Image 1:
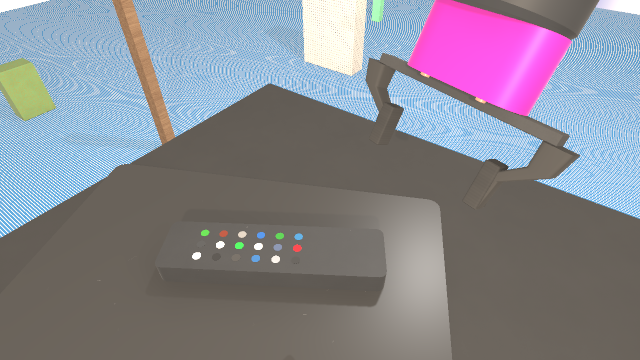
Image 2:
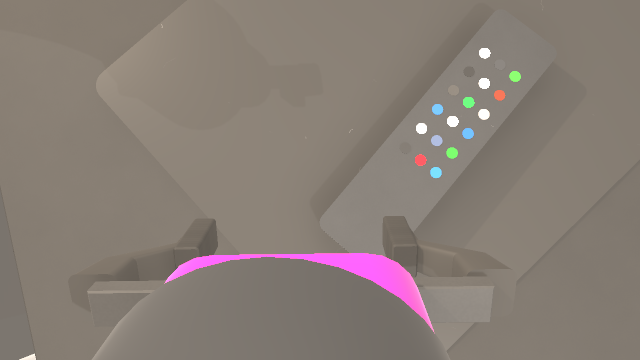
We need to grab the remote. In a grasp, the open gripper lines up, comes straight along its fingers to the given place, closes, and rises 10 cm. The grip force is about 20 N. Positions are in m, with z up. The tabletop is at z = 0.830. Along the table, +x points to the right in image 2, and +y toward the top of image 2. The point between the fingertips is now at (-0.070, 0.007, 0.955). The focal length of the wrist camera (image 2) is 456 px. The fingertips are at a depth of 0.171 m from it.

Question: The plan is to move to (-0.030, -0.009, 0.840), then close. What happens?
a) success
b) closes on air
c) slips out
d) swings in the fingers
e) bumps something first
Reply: c

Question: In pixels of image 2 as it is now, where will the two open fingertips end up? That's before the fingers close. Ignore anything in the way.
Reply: (323, 260) and (423, 258)

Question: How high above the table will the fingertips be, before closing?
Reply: 0.010 m

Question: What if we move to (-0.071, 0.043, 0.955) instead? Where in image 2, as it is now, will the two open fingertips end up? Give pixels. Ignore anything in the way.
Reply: (216, 139) and (377, 136)

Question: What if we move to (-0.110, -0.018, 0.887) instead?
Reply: (169, 282) and (288, 281)

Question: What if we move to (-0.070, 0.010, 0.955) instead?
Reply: (217, 223) and (382, 221)

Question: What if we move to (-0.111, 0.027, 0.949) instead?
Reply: (119, 180) and (274, 178)
